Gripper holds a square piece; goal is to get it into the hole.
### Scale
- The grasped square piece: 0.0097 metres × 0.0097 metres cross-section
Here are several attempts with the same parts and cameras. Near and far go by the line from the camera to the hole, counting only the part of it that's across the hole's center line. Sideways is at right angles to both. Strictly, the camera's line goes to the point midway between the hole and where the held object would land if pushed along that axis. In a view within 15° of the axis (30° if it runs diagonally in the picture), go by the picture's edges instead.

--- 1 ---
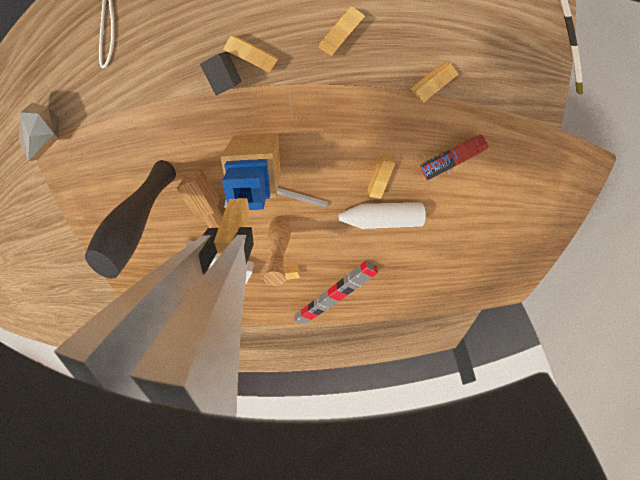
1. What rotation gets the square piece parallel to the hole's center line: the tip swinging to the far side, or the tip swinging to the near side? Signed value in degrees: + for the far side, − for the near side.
0

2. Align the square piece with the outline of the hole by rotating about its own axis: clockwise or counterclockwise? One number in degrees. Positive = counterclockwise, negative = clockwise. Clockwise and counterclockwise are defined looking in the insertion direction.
0

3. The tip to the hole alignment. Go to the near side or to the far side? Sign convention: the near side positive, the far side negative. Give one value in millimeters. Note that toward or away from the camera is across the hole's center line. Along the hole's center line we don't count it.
0

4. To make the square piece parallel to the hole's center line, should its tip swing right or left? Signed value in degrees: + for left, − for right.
0
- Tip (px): x=239, y=205
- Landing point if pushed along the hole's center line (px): x=243, y=195
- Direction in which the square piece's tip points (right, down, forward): [-0.04, -0.69, 0.72]

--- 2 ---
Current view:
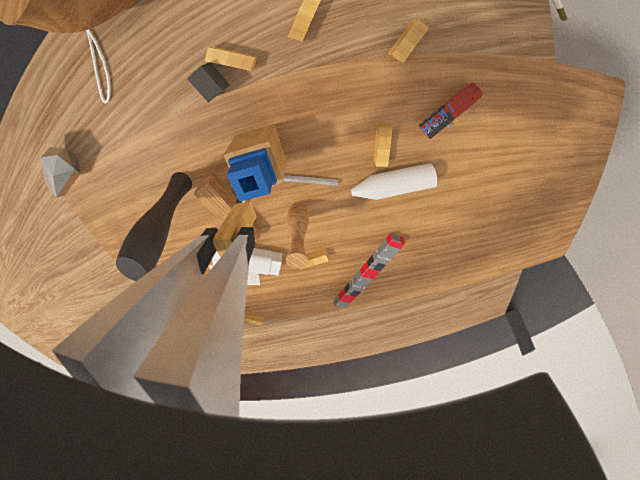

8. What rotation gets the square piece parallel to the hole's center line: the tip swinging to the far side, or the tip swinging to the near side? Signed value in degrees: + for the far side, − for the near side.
-4

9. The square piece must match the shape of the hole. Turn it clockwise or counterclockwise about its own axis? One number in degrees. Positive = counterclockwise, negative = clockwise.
2

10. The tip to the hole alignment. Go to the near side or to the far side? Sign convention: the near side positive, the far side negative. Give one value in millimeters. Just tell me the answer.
0

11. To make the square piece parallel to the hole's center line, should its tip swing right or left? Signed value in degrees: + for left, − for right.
8
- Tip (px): x=245, y=210
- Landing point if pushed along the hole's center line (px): x=252, y=185
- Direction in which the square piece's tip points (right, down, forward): [0.06, -0.60, 0.80]

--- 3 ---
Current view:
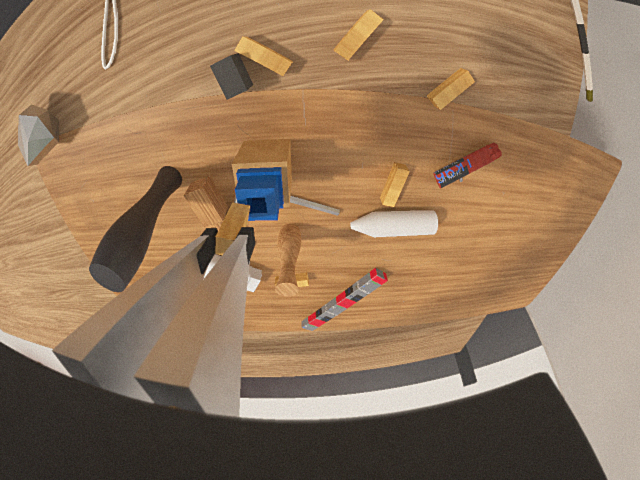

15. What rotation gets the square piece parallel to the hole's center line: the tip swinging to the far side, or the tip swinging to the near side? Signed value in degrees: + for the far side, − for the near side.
-8

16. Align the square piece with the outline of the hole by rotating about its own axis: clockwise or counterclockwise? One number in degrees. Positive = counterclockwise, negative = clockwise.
14

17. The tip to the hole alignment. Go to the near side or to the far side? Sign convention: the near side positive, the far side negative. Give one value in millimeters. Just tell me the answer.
5

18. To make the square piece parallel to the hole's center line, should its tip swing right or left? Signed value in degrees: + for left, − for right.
3
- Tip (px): x=240, y=211
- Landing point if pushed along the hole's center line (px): x=241, y=209
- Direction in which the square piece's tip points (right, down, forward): [-0.05, -0.57, 0.82]

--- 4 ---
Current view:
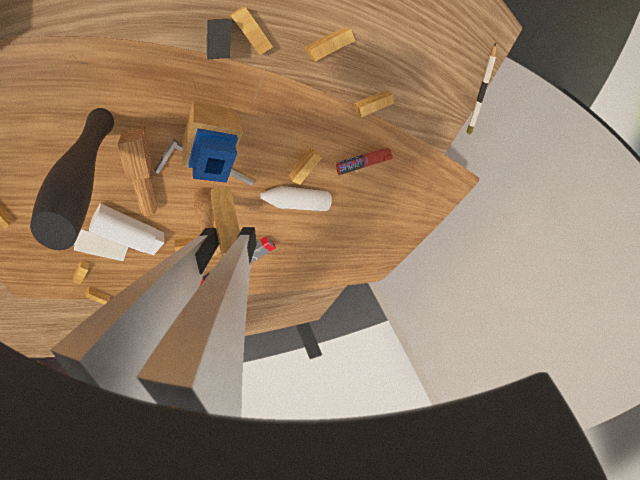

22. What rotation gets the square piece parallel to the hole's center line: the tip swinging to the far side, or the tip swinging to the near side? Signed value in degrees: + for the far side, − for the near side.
21

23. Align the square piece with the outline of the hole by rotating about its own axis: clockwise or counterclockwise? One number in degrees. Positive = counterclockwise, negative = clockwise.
-15

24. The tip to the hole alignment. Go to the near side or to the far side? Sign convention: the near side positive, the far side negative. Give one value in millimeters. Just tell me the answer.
-2
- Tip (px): x=220, y=191
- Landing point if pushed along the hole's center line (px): x=215, y=164
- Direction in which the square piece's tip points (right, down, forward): [-0.29, -0.93, 0.22]

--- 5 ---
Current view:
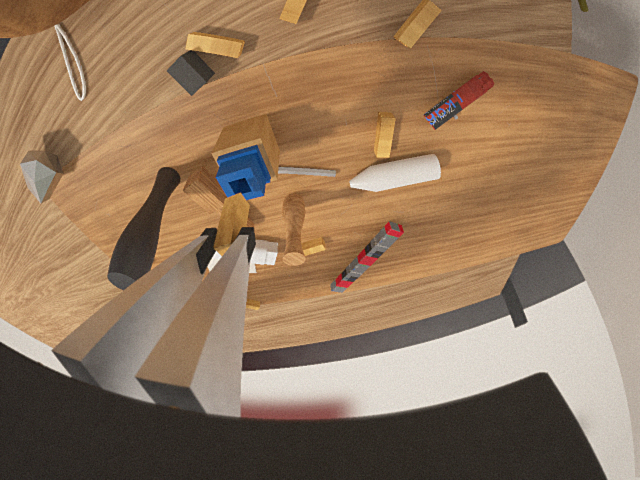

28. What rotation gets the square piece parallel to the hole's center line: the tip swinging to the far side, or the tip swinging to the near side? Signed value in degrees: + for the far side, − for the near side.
0

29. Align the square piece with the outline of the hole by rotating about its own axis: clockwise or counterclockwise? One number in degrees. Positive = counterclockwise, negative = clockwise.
-7

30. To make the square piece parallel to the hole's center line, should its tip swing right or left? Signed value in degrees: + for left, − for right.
0
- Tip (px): x=237, y=201
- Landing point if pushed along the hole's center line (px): x=240, y=187
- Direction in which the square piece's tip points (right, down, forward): [-0.07, -0.78, 0.63]

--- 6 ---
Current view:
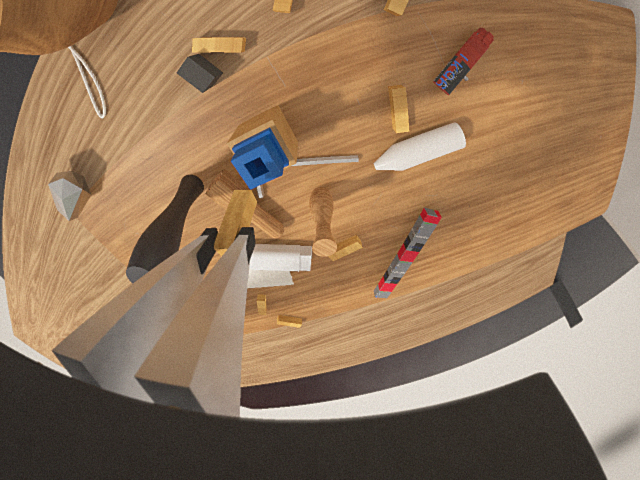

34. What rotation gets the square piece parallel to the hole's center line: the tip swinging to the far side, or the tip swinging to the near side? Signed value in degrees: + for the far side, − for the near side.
21

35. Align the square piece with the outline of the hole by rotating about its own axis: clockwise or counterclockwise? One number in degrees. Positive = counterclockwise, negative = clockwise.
17

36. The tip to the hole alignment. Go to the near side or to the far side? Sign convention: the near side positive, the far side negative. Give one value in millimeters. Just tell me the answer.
7

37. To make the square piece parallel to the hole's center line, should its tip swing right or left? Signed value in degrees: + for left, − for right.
2
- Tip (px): x=245, y=195
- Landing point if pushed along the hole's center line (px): x=251, y=178
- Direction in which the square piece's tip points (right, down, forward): [0.14, -0.87, 0.47]

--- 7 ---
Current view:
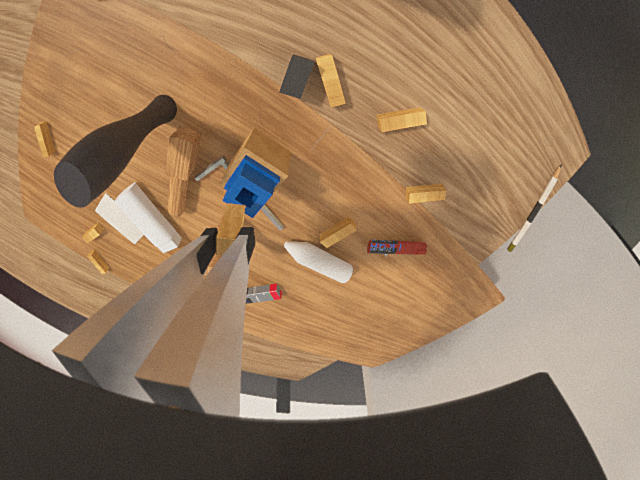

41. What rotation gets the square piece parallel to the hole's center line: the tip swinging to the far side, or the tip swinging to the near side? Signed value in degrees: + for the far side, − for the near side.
-10

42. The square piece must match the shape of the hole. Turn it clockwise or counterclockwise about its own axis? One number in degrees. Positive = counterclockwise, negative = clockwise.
-26

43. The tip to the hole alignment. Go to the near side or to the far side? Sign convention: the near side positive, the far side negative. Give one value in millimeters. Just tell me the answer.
4

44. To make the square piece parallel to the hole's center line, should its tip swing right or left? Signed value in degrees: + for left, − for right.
-2
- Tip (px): x=235, y=211
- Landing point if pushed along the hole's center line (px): x=239, y=202
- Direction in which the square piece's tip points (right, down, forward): [-0.14, -0.56, 0.81]

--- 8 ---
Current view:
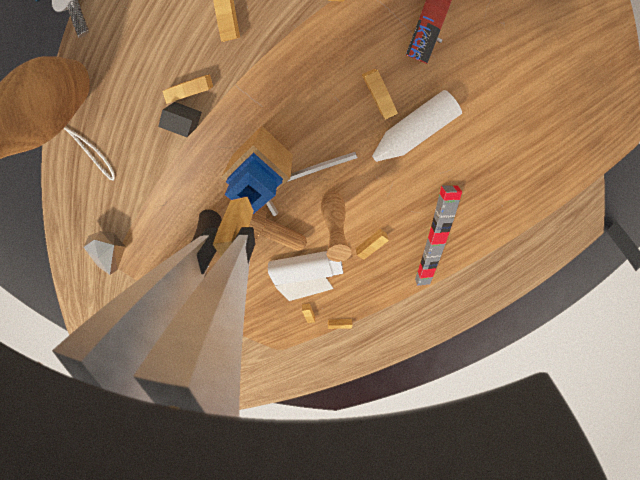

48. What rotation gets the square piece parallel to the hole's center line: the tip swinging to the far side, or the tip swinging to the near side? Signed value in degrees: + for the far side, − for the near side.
2

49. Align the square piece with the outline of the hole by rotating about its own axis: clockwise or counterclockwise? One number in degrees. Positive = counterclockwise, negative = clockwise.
28

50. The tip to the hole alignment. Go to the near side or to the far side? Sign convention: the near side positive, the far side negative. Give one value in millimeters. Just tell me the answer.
-1

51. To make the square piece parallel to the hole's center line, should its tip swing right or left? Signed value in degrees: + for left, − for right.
2
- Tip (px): x=242, y=205
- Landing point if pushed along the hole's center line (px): x=246, y=193
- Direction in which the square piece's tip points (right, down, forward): [0.01, -0.70, 0.72]
